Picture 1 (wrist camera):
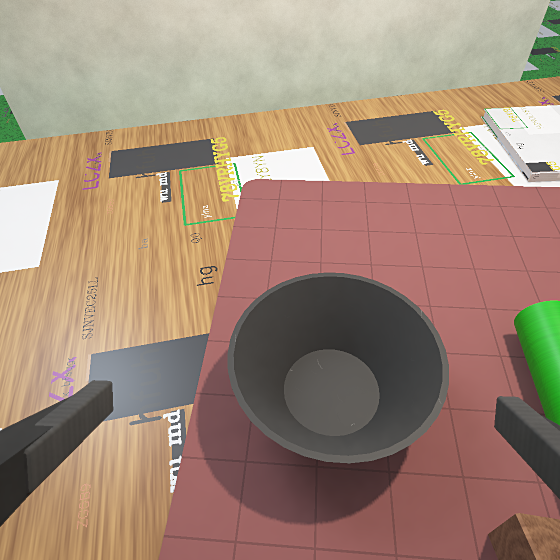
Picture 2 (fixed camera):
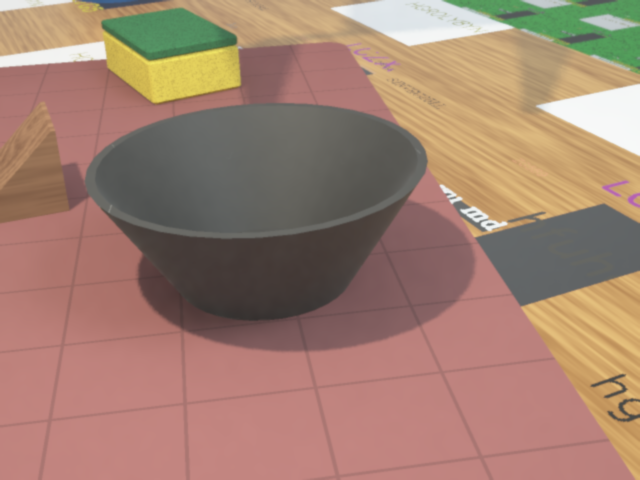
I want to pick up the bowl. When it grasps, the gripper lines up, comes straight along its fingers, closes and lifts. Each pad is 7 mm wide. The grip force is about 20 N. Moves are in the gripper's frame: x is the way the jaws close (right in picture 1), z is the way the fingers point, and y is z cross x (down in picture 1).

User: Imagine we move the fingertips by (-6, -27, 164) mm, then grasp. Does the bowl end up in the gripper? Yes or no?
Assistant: No

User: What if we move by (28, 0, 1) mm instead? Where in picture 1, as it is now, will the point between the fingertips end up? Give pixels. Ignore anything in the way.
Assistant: (401, 406)

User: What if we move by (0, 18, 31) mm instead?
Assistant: (299, 416)

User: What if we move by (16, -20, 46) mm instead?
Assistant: (344, 304)

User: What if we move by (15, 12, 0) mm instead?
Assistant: (351, 447)

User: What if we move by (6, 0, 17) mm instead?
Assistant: (320, 382)

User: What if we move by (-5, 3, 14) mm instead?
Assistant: (285, 394)

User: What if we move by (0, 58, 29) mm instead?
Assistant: (296, 523)
